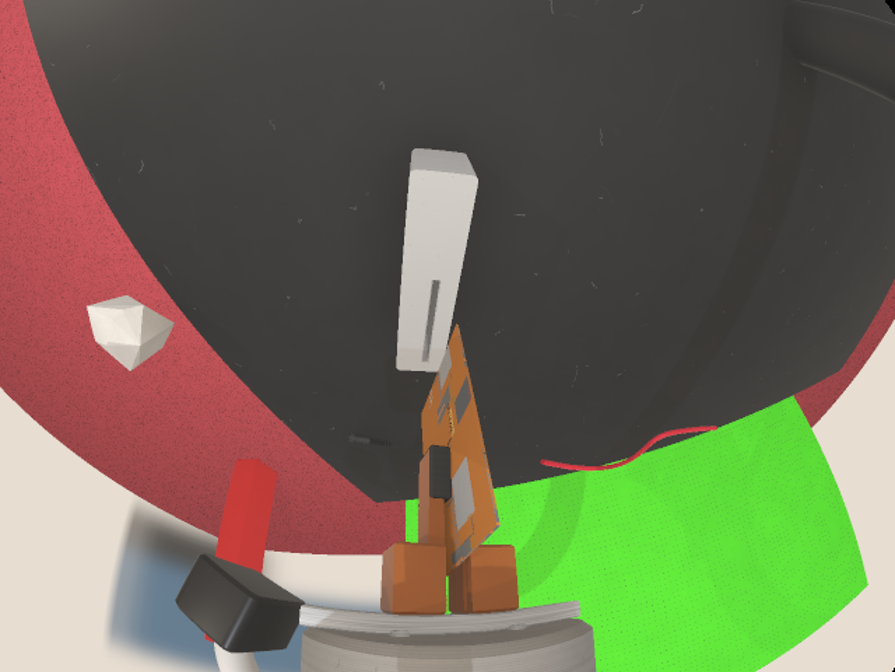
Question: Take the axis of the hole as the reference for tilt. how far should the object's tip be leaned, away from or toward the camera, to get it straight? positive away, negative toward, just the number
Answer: -10°

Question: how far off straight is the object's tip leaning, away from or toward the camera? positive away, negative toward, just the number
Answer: +10°

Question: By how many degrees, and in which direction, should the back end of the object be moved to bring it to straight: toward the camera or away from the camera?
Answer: 10°, away from the camera

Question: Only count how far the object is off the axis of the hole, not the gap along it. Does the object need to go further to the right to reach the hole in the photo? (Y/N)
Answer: N

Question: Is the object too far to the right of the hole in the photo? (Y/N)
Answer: Y

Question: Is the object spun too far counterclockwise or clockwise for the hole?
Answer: Clockwise

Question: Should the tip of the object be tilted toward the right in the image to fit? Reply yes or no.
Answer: yes
